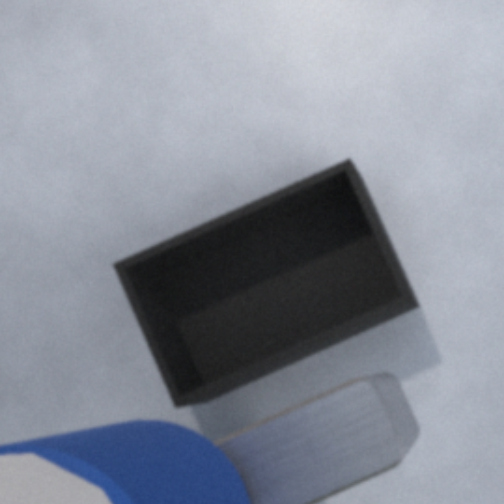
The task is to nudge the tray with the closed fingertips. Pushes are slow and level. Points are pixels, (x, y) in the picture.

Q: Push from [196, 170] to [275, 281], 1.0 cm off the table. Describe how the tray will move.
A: It slides along with almost no turn.
